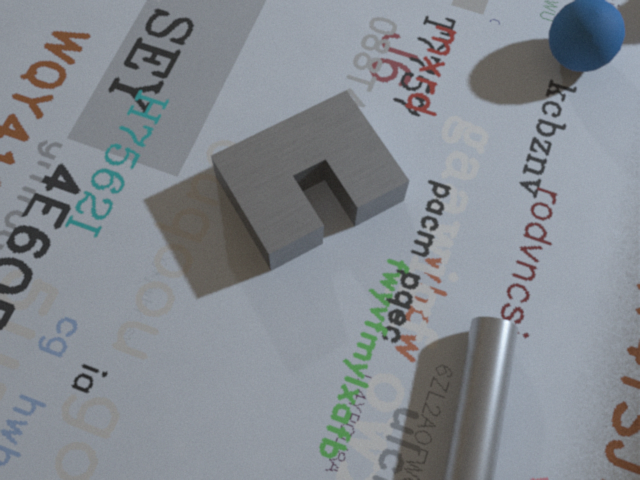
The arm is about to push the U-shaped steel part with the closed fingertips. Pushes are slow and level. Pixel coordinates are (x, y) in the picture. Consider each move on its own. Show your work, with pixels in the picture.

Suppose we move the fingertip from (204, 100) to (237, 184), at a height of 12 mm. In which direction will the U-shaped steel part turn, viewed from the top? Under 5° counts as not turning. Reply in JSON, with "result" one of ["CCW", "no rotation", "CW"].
Center of mass: (307, 175)
Looking along the push, its line passes 33 mm right of the center of mass.
Pushing on the right turns it counterclockwise.
Answer: {"result": "CCW"}

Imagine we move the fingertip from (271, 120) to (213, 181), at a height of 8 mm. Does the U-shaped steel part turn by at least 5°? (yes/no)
Center of mass: (307, 175)
Looking along the push, its line passes 34 mm right of the center of mass.
Pushing on the right turns it counterclockwise.
Answer: yes

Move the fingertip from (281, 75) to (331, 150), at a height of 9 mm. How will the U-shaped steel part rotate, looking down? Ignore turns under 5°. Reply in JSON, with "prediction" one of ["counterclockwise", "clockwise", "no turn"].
Center of mass: (307, 175)
Looking along the push, its line passes 18 mm left of the center of mass.
Pushing on the left turns it clockwise.
Answer: {"prediction": "clockwise"}

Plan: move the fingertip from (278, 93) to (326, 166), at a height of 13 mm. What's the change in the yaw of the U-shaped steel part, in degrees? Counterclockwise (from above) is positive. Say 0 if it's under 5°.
Center of mass: (307, 175)
Looking along the push, its line passes 10 mm left of the center of mass.
Pushing on the left turns it clockwise.
Answer: -25

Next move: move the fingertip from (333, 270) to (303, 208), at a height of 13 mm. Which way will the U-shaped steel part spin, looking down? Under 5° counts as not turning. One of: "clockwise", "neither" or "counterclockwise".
Center of mass: (307, 175)
Looking along the push, its line passes 9 mm left of the center of mass.
Pushing on the left turns it clockwise.
Answer: clockwise
